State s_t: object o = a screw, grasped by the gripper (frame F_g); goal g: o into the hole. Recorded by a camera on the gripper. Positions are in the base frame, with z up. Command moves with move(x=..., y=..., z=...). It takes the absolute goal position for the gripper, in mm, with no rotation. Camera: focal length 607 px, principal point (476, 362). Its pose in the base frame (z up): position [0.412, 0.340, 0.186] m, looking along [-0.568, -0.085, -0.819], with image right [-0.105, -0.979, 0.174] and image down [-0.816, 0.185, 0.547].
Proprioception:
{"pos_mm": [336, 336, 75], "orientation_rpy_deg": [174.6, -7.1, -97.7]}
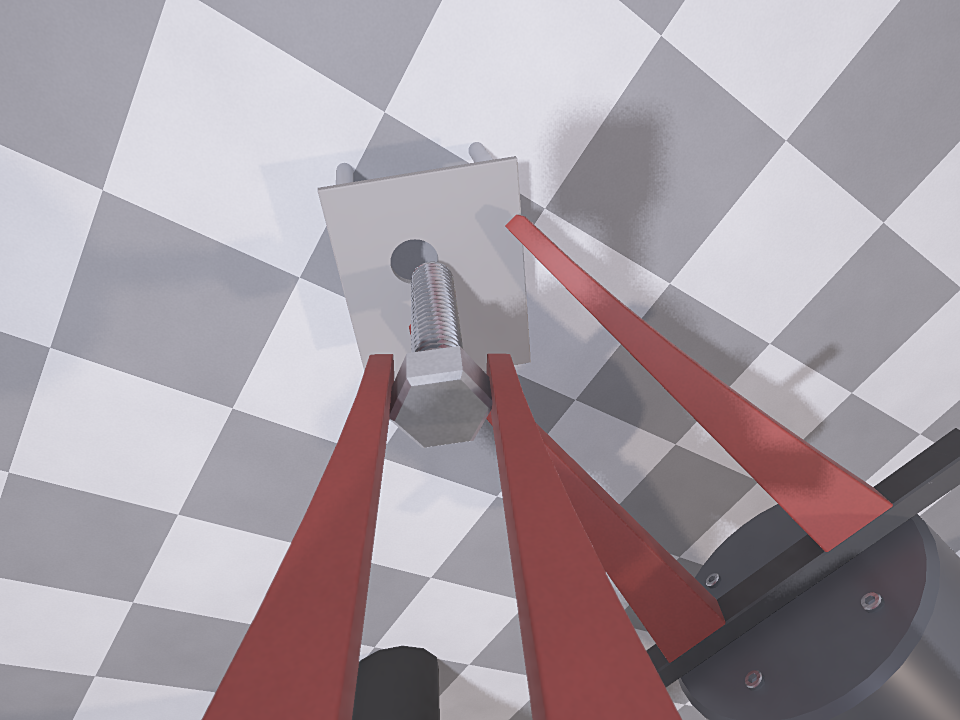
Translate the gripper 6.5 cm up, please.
move(x=336, y=336, z=140)

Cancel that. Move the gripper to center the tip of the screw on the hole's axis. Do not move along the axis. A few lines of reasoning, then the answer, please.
Now at [336, 336, 75]
Move by [5, 4, 0]
x: 336 + 5 = 341
y: 336 + 4 = 340
z: 75 + 0 = 75
=> move(x=341, y=340, z=75)
